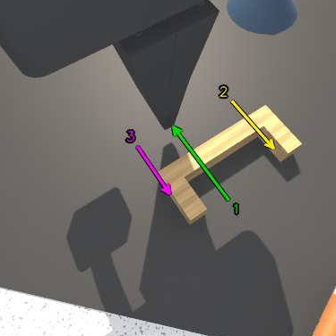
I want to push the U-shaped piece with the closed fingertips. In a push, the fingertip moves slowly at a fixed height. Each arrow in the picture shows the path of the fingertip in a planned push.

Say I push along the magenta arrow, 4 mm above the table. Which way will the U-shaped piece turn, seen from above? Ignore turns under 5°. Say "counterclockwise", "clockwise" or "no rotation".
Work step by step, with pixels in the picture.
The push goes from (137, 147) to (169, 193).
In the picture, it goes mostly down.
The center of mass is at (224, 155).
The push's line passes left of the center of mass.
Pushing down, left of the center of mass, turns it counterclockwise.
Answer: counterclockwise
